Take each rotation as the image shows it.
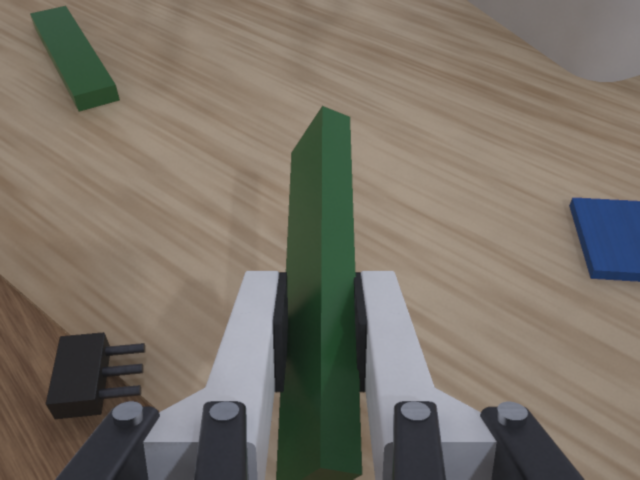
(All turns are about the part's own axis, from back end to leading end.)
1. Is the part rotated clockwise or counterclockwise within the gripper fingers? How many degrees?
clockwise, 27°
